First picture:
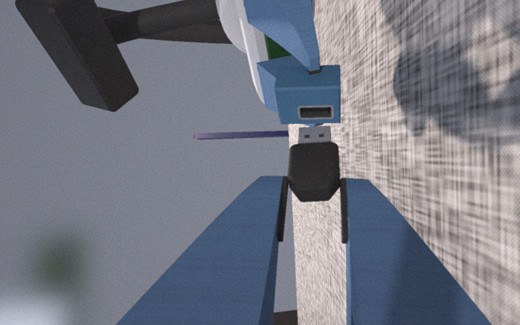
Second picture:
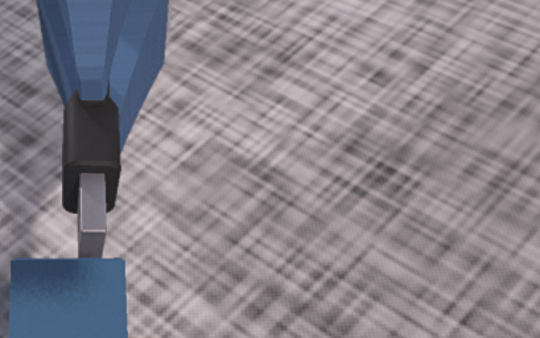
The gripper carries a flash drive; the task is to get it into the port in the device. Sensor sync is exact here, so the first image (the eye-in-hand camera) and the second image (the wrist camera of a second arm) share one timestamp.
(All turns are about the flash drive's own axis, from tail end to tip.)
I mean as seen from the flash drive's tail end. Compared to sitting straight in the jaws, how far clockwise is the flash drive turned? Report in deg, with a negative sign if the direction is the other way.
-7
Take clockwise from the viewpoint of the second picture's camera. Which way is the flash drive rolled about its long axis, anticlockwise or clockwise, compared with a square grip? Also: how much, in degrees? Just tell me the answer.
Clockwise, 7°
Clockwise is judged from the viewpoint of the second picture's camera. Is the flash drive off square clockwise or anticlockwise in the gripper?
Clockwise
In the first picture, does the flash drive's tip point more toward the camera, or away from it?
Away
